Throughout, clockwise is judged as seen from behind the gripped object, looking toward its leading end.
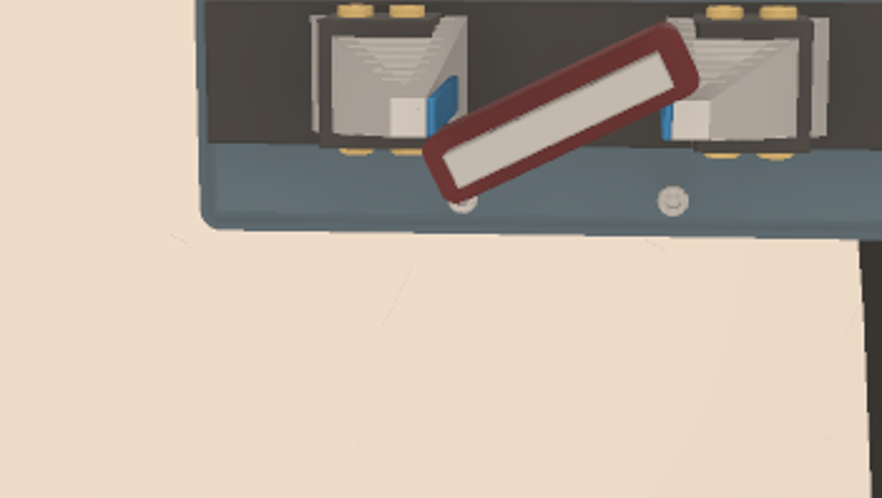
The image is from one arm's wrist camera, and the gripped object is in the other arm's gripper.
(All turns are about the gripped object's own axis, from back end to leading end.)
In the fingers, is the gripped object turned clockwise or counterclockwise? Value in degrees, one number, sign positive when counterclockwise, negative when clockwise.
-26
